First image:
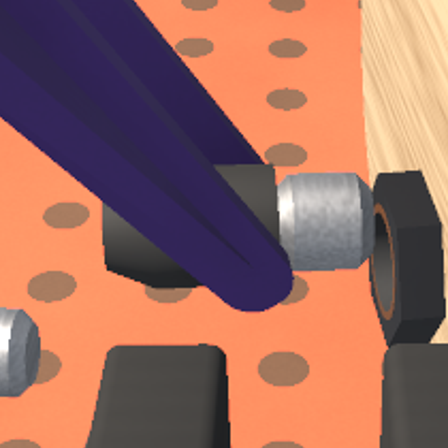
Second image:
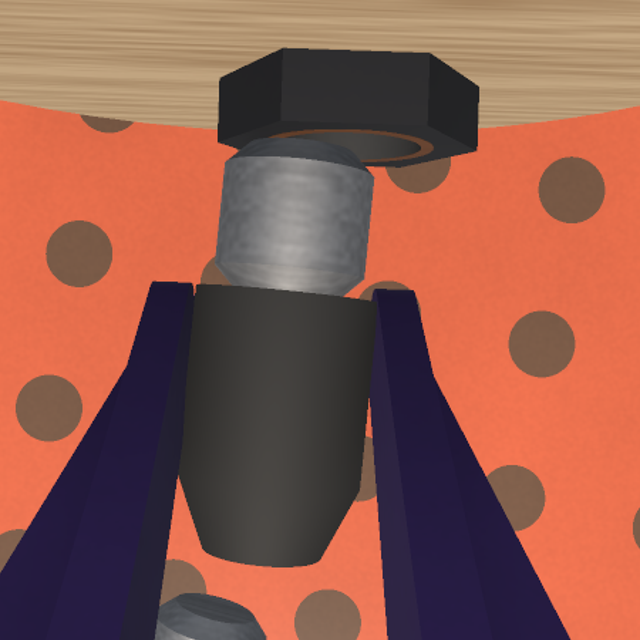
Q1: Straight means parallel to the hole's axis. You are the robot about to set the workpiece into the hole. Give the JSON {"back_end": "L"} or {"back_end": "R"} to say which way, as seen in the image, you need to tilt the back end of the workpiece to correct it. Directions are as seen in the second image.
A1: {"back_end": "R"}
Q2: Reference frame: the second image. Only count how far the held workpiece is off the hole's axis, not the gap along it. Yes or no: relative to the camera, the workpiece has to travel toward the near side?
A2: No
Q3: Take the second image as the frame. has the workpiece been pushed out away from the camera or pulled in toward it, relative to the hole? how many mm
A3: pulled in toward the camera, 4.6 mm
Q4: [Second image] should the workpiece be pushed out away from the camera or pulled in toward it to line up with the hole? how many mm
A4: pushed out away from the camera, 4.6 mm
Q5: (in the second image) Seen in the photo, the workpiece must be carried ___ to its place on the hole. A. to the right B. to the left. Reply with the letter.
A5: A
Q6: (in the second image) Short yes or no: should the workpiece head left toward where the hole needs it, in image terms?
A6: No
